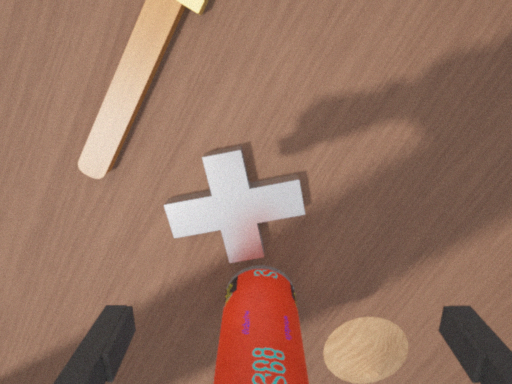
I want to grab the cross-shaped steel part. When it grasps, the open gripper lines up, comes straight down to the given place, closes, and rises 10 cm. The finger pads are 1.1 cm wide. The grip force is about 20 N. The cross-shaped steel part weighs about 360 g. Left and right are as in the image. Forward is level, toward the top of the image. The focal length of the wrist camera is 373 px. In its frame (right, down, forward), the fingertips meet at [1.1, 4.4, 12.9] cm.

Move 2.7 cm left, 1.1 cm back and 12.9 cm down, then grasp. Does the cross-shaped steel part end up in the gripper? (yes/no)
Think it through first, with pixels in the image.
Open fingertips: [155, 205] and [310, 205]
Their height above the table: 0.6 cm
Way in: clear.
The fingers overlap it by 0.7 cm from their tips.
Width at the pads: 9.3 cm
Once gripped, the pads press on it head-on.
Weight: about 360 g
Center of mass: [235, 206], 0.2 cm horizontally from the middle of where it's gripped
The pads can hold that.
Answer: yes
